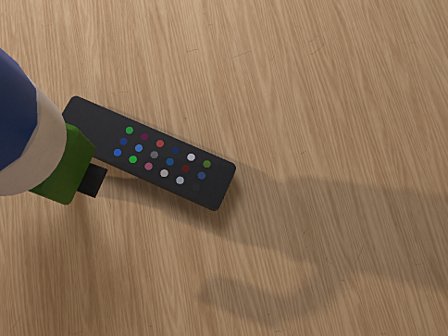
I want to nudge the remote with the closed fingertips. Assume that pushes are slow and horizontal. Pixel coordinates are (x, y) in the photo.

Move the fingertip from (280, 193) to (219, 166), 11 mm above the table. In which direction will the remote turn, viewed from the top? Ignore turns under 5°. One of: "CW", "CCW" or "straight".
straight
